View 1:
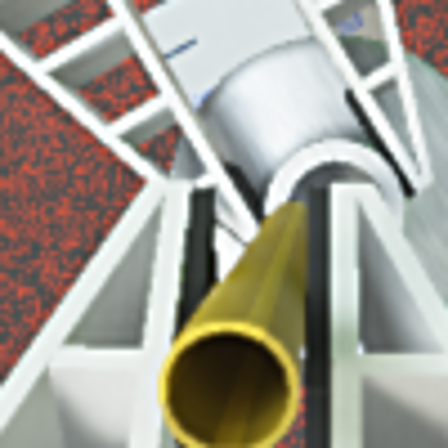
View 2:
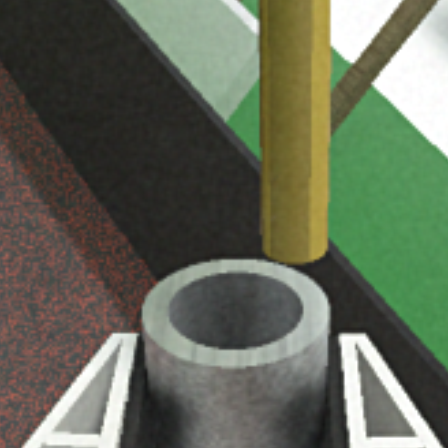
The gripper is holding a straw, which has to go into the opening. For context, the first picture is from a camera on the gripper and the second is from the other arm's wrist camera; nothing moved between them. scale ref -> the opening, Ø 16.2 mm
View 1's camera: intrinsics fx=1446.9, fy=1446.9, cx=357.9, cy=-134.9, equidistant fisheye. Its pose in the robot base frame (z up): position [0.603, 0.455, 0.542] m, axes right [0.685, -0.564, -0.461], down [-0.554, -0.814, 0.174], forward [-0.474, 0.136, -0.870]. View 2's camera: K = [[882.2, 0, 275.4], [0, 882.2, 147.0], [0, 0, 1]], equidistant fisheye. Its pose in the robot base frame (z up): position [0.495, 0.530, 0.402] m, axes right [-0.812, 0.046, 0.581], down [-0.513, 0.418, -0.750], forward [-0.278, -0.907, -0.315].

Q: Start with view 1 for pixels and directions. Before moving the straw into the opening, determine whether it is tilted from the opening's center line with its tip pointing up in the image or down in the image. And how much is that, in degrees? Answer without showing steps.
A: 1° down
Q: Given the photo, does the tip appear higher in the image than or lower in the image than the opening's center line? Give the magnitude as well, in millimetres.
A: 2 mm lower
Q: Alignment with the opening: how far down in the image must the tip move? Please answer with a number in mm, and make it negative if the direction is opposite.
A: -2
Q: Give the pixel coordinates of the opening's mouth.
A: (335, 209)
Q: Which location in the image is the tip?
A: (291, 223)
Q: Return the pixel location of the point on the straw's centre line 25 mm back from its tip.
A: (287, 233)
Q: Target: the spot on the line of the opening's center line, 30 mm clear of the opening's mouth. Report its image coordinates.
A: (337, 220)
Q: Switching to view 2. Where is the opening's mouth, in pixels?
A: (235, 308)
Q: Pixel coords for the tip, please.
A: (294, 246)
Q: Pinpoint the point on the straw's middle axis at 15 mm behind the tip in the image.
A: (295, 121)
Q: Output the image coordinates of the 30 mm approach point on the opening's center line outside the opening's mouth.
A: (229, 69)
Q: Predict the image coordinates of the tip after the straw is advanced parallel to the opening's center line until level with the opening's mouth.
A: (293, 319)
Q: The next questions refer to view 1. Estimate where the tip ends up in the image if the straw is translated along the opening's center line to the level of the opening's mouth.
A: (292, 219)
